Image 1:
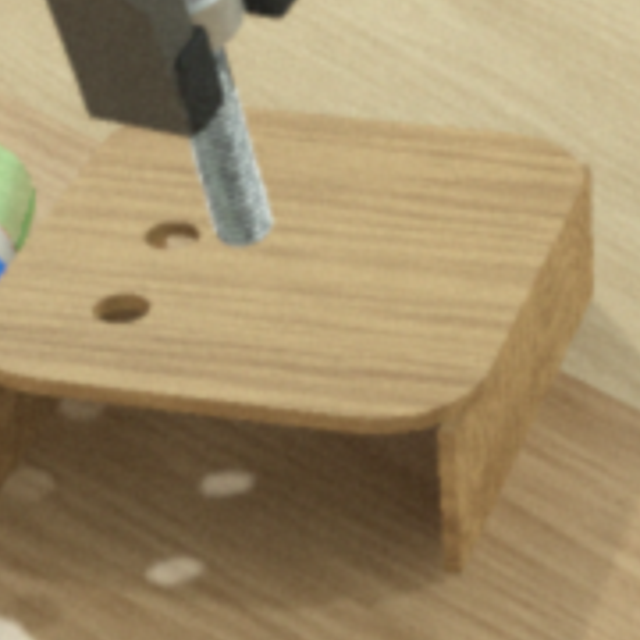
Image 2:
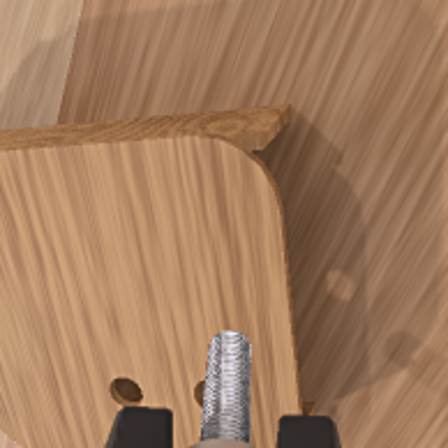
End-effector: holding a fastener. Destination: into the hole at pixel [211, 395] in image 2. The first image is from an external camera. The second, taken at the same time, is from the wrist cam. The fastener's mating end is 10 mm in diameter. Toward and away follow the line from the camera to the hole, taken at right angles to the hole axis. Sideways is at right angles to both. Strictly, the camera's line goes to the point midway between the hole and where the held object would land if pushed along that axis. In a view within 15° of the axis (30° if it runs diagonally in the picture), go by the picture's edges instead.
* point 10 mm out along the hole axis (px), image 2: (200, 414)
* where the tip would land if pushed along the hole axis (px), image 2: (264, 289)
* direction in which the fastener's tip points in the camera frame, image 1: [0.19, 0.75, 0.63]

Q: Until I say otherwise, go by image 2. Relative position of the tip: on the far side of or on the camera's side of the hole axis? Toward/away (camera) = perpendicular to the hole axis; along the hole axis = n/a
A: camera's side

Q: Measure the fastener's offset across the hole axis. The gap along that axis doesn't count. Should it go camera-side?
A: No.
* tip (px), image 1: (244, 229)
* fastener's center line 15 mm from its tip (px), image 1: (226, 164)
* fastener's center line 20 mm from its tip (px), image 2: (227, 398)
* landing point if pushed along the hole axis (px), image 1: (256, 385)
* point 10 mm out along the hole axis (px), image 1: (116, 260)
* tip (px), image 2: (229, 348)
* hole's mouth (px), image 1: (121, 308)
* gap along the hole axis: 31.3 mm

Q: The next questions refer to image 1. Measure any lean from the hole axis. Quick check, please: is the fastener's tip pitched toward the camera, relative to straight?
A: No

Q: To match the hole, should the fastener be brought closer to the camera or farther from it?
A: Farther

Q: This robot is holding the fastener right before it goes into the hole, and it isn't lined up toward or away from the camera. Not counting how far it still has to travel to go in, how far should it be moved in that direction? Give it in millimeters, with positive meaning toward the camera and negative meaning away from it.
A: -30.4 mm

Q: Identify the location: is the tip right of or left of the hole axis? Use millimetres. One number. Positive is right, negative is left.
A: 22.6
